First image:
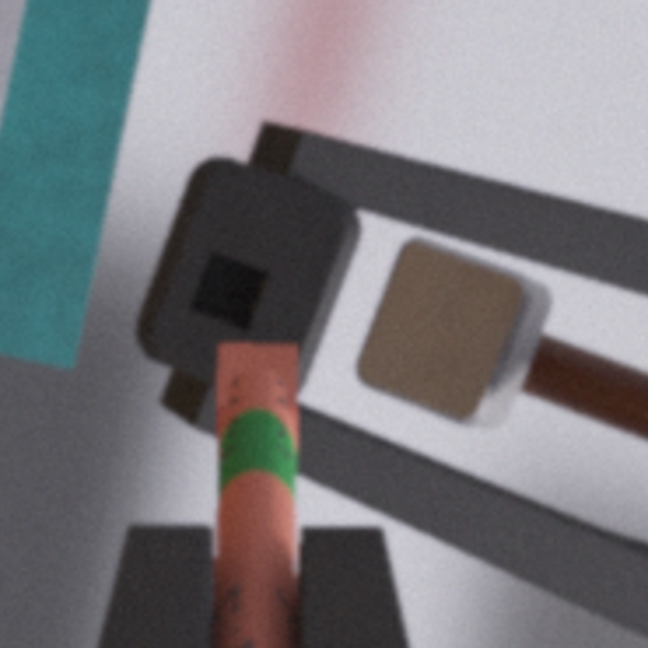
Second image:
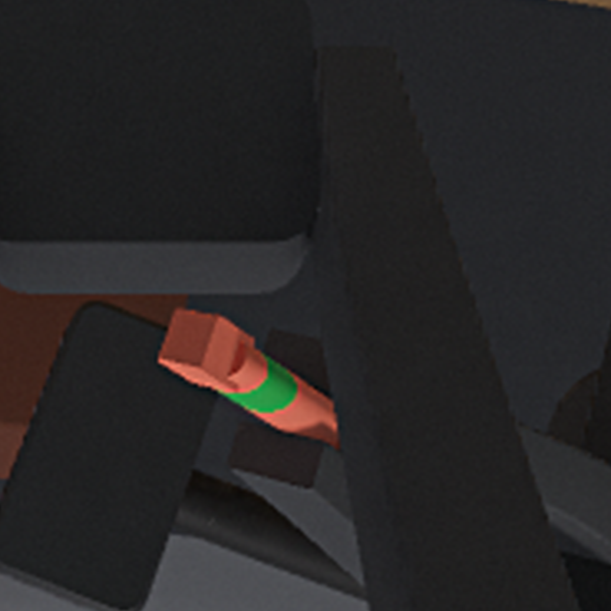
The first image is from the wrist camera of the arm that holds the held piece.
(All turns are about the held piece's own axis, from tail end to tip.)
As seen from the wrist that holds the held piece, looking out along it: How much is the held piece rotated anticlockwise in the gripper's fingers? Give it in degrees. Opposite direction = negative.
0
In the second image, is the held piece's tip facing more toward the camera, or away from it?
Toward
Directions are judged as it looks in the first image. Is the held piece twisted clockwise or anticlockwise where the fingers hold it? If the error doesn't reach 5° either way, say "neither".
neither
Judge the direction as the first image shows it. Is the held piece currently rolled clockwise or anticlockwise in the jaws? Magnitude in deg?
0°
